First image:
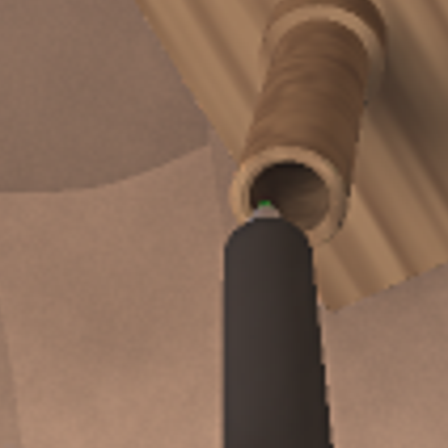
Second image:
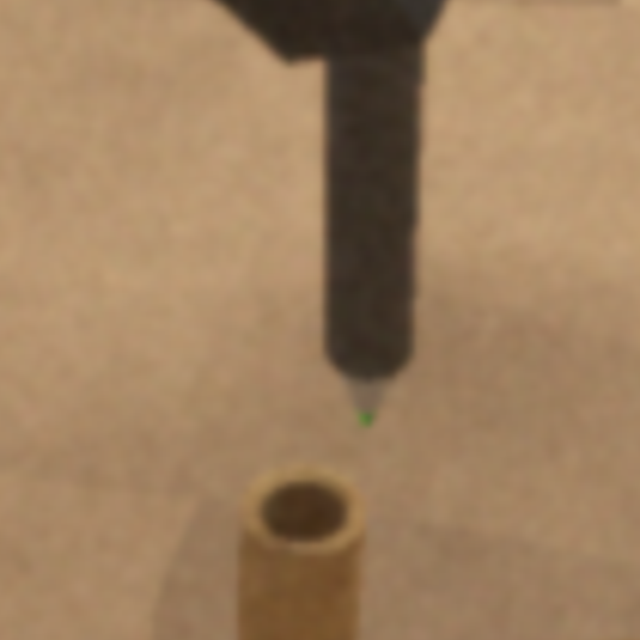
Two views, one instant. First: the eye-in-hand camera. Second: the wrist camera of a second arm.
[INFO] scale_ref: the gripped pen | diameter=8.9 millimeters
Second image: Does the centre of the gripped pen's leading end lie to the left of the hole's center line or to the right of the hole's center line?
Right

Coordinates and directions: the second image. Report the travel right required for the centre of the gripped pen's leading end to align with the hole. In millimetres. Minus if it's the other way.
-6

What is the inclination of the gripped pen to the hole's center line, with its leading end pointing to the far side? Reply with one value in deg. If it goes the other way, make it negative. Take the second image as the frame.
+7

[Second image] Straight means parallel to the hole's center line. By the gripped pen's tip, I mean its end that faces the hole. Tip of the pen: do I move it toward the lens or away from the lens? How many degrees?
Toward the lens, 7°

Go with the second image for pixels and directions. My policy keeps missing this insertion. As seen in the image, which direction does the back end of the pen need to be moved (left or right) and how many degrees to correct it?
Right, 2 degrees
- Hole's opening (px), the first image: [288, 201]
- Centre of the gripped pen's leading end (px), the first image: [265, 205]
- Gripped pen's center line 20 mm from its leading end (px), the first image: [269, 295]
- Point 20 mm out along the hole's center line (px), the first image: [269, 284]
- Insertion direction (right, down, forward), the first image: [0.15, -0.41, 0.90]
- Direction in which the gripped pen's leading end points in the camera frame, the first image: [0.02, -0.41, 0.91]
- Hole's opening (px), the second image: [303, 506]
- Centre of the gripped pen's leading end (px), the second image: [367, 423]
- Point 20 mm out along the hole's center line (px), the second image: [309, 370]
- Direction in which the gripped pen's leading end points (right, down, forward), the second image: [0.08, 0.63, 0.77]
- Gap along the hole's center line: 14 mm
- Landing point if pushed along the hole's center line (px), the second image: [360, 514]
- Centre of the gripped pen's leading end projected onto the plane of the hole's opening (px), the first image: [278, 153]

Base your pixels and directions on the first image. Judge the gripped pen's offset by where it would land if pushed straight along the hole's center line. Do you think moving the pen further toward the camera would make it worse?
Yes

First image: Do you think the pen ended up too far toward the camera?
Yes
